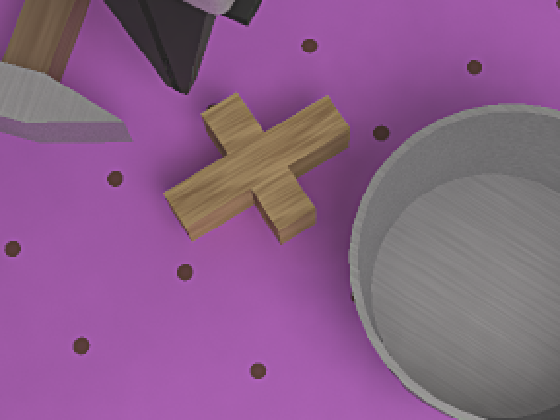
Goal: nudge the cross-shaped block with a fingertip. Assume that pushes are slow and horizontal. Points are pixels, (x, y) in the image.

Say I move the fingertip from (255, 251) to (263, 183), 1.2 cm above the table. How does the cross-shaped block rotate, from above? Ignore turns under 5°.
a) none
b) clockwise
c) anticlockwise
c
